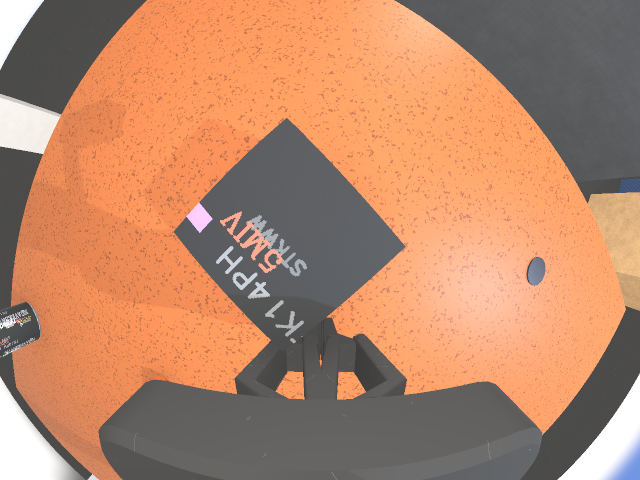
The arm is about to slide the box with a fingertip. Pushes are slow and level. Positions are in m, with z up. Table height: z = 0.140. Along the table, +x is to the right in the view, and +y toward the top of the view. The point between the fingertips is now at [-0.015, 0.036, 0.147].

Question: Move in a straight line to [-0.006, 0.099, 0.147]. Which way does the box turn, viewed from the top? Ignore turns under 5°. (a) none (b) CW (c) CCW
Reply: c

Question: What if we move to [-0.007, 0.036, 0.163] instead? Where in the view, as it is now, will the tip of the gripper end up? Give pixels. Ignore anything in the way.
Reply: [332, 340]
